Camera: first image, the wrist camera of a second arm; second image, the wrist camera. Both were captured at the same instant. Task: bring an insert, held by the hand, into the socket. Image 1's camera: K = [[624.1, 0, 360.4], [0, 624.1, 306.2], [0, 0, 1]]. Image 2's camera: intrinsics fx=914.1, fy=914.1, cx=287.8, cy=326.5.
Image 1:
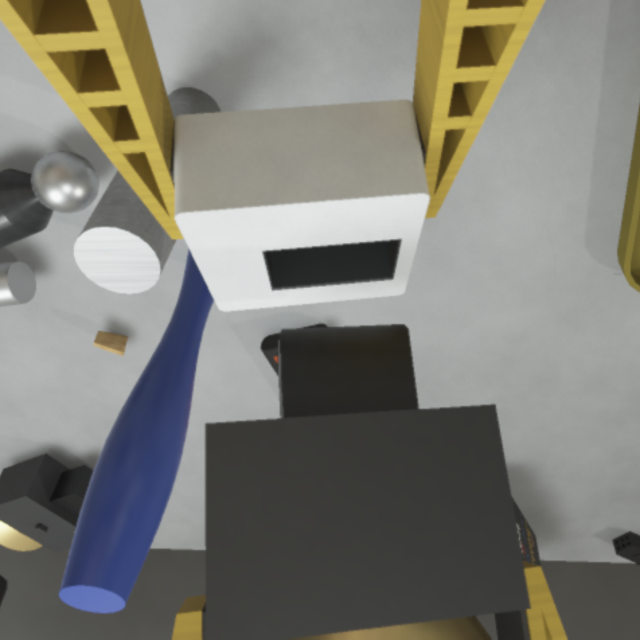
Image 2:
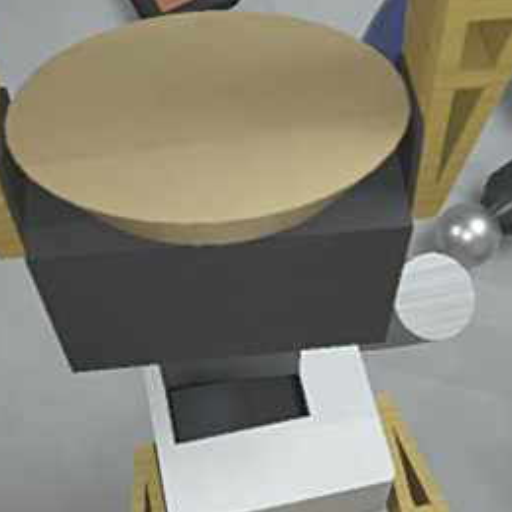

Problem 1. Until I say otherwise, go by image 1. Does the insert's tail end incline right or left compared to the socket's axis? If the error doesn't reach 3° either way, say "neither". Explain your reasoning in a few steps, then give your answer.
Tip at [339, 340]
50 mm back along its center line: [359, 576]
If it were straight, that would be at [364, 575]
The difference has a component of 5.0 px left
At about 4.97 px/mm, that's 5.0 / 4.97 = 1.0 mm
Its tail end leans asin(1.0 / 50) = 1° that way, so its tip points right
Answer: neither
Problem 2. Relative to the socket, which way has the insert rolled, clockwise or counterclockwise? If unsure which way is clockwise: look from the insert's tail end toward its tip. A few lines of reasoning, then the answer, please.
Across its tip, its midline runs from [281, 342] to [396, 337]
Matched to the socket, that would run from [281, 344] to [397, 335]
So it's rolled about 6° clockwise
Answer: clockwise
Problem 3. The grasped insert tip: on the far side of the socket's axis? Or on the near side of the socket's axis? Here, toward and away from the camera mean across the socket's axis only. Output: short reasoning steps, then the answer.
Image 1: tip at [339, 340], socket at [332, 266]
Image 2: tip at [227, 339], socket at [233, 385]
Let g be the gap along the axis, d the offset away from image 1's camera, and s the offset to the right in image 1
s ≈ -0.3 mm
In image 1 it looks 17.0 mm out along the axis: 0.91 g + 0.42 d = 17.0
In image 2 it looks 9.7 mm out along the axis: 0.42 g + 0.9 d - 0.11 s = 9.7
Solving: g = 17.5 mm, d = 2.6 mm
Answer: far side
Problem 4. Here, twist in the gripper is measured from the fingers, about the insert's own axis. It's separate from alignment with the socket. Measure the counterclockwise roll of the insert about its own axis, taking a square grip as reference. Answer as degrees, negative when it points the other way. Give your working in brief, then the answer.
Across its tip, its midline runs from [281, 342] to [396, 337]
Square in the fingers, that would run from [281, 342] to [396, 337]
So it's rolled about 0°
Answer: 0
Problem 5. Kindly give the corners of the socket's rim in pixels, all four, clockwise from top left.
[264, 251], [399, 239], [391, 279], [273, 289]
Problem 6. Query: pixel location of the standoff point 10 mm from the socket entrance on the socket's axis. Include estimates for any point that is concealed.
[337, 305]
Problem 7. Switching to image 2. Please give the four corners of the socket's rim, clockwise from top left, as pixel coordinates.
[160, 356], [286, 331], [308, 414], [176, 442]
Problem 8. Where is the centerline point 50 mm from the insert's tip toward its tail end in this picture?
[216, 196]
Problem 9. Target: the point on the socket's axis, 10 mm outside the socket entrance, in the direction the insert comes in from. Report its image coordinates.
[231, 366]
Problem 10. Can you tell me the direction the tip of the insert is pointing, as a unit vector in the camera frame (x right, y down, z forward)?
[-0.02, 0.48, 0.88]
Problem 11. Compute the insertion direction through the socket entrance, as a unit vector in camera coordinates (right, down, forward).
[0.00, 0.47, 0.88]
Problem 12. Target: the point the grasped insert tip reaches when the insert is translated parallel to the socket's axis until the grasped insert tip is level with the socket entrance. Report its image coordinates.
[232, 374]
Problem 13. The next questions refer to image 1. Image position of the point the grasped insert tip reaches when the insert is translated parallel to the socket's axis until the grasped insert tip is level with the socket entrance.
[332, 271]
